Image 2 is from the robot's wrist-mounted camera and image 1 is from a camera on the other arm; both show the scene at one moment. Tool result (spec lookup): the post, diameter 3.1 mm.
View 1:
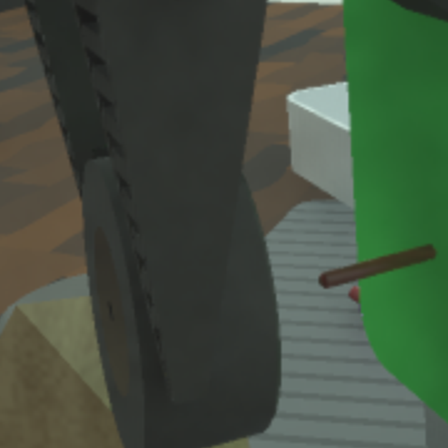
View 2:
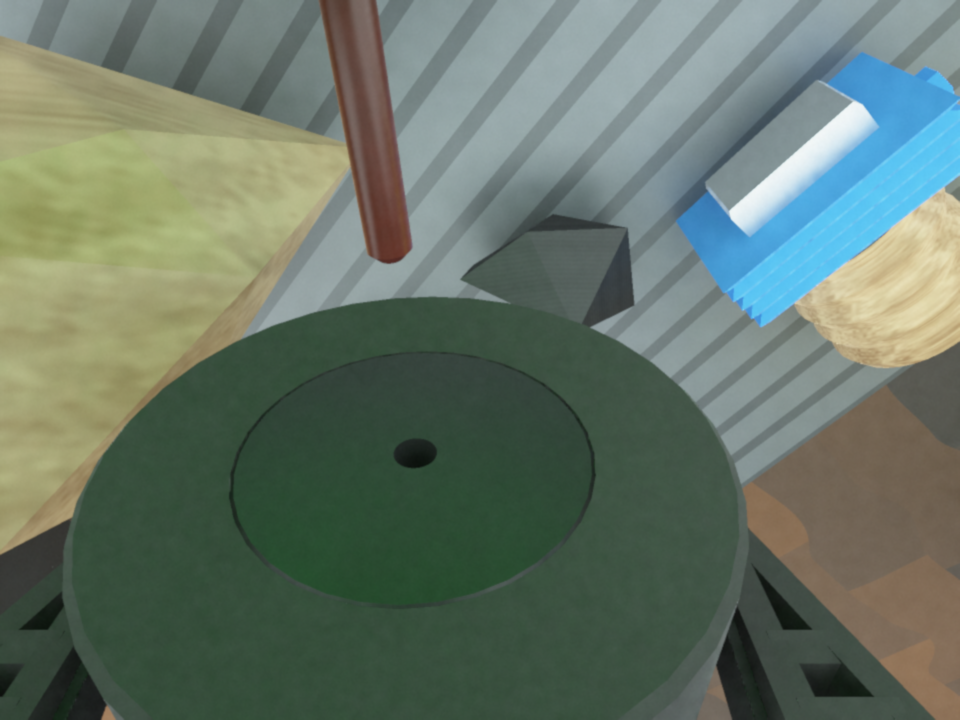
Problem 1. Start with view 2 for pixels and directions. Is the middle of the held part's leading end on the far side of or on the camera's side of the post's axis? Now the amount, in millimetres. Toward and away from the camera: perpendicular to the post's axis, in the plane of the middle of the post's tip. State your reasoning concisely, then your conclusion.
View 2: leading end at (415, 452), post at (391, 257)
View 1: leading end at (237, 283), post at (320, 281)
Let g be the gap along the axis, d the offset away from view 2's camera, and s the offset to the right in view 2
s ≈ -0.7 mm
In view 2 it looks 15.0 mm out along the axis: 0.89 g - 0.45 d = 15.0
In view 1 it looks -3.3 mm across the axis (down is positive): 0.84 d + 0.55 s = -3.3
Solving: g = 15.1 mm, d = -3.5 mm
Answer: camera's side, 3.5 mm

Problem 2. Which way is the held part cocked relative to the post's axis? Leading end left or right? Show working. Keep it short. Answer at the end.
Leading end at (415, 452)
20 mm back along its center line: (426, 609)
If it were straight, that would be at (442, 605)
The difference has a component of 16.4 px left
At about 10.67 px/mm, that's 16.4 / 10.67 = 1.5 mm
Its back end leans asin(1.5 / 20) = 4° that way, so its leading end points right
Answer: right

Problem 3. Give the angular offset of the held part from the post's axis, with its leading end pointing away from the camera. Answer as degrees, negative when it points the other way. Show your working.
Leading end at (415, 452)
20 mm back along its center line: (426, 609)
If it were straight, that would be at (442, 605)
The difference has a component of 0.5 px towards the camera
At about 9.18 px/mm, that's 0.5 / 9.18 = 0.1 mm
Its back end leans asin(0.1 / 20) = 0° that way
Answer: 0
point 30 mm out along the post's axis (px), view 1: (152, 326)
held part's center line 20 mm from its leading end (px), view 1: (116, 309)
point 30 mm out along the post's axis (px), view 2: (439, 540)
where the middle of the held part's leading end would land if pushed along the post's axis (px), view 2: (384, 283)
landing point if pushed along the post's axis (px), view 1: (318, 262)
